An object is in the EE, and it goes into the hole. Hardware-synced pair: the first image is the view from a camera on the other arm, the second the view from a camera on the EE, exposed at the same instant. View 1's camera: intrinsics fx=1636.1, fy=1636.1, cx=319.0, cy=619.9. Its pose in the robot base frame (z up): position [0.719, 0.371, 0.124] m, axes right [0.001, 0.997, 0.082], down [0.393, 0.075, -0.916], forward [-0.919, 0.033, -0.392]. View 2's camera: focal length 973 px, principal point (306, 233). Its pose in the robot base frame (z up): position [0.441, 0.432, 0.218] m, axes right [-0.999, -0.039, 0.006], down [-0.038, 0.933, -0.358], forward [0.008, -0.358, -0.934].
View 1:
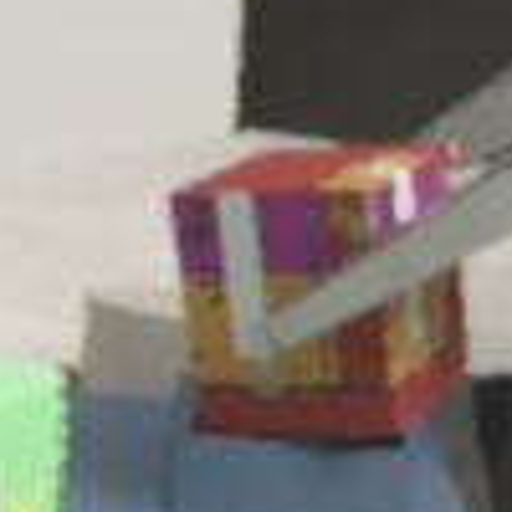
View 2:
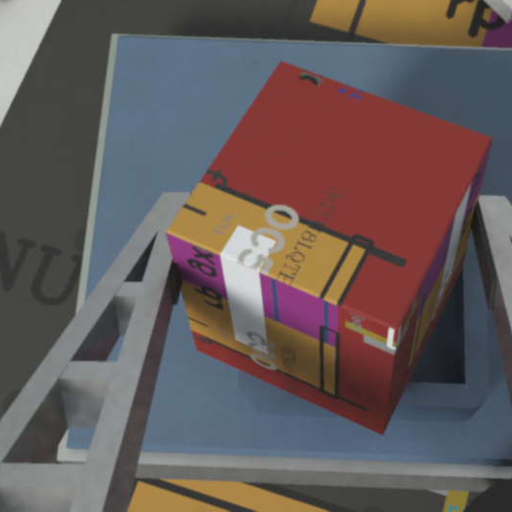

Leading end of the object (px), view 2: (332, 309)
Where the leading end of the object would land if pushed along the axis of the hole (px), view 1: (336, 425)
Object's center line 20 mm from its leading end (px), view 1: (326, 287)
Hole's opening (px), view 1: (299, 412)
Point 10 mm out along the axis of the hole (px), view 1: (303, 358)
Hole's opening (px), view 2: (365, 283)

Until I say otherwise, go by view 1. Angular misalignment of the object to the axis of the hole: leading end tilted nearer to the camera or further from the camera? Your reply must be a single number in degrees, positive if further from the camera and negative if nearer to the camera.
2

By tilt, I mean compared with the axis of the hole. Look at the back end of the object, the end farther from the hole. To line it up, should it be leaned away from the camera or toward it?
Away
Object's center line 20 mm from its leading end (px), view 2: (333, 253)

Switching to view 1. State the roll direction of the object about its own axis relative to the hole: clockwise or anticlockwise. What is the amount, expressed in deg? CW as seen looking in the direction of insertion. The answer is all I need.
Clockwise, 24°

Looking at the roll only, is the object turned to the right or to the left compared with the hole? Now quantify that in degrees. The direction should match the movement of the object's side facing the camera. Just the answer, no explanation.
Left, 24°
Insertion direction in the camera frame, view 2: [-0.01, 0.36, 0.93]
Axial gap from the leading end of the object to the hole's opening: 4.9 mm

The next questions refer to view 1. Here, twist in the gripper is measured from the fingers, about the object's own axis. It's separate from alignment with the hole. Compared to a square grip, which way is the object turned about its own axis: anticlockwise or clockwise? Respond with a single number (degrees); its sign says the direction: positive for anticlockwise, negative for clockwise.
-25

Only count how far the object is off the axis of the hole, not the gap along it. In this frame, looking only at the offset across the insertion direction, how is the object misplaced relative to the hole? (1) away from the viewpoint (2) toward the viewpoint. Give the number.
2

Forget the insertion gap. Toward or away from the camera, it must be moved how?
Away from the camera

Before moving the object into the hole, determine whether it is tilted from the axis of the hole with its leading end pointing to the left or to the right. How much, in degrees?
Right, 11°

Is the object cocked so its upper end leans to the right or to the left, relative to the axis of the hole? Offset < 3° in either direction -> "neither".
Left
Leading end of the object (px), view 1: (339, 398)
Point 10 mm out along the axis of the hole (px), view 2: (368, 266)
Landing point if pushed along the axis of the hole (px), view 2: (331, 316)

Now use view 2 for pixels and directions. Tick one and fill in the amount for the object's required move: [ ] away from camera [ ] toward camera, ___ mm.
Away from camera, 7.5 mm
